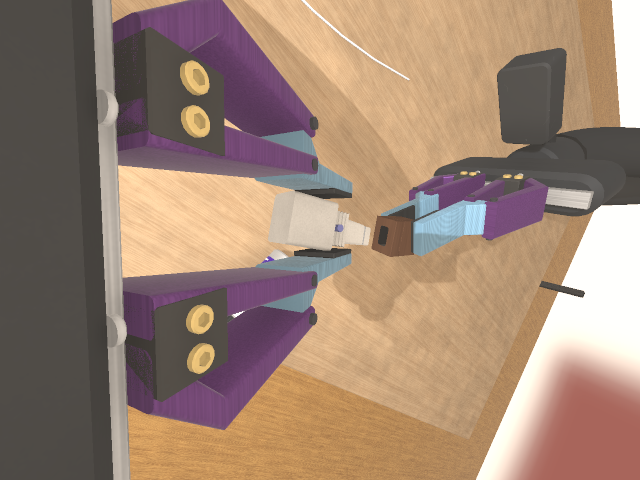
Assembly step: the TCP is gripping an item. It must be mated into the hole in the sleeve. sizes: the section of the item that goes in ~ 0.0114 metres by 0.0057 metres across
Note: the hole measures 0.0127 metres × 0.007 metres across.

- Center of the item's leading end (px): (366, 236)
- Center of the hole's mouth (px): (383, 235)
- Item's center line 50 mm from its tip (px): (296, 221)
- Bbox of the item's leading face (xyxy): [362, 227, 370, 245]
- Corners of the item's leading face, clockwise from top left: (365, 227), (370, 228), (368, 245), (362, 244)
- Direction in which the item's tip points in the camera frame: [0.83, 0.16, 0.54]
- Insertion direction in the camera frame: [0.83, -0.03, 0.55]
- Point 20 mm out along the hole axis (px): (359, 236)
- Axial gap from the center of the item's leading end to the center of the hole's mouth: 1.22 cm
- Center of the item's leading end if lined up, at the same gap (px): (369, 236)
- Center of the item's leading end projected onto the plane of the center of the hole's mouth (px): (380, 236)
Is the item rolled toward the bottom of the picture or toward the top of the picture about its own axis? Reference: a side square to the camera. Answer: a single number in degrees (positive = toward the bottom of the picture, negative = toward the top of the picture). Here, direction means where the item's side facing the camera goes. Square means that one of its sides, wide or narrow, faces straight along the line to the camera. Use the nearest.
-6
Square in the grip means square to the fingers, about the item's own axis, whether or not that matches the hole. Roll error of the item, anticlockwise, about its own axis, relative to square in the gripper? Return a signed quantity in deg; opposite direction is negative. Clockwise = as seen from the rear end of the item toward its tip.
0
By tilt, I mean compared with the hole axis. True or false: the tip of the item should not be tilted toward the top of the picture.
False
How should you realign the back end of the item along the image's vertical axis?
Tilt it down
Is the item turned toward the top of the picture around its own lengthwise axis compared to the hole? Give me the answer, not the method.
Yes
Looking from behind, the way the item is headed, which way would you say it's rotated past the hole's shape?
Counterclockwise.
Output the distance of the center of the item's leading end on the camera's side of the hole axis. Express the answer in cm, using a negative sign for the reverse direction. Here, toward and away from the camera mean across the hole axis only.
-0.24
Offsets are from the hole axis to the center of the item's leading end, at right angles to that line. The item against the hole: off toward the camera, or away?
away
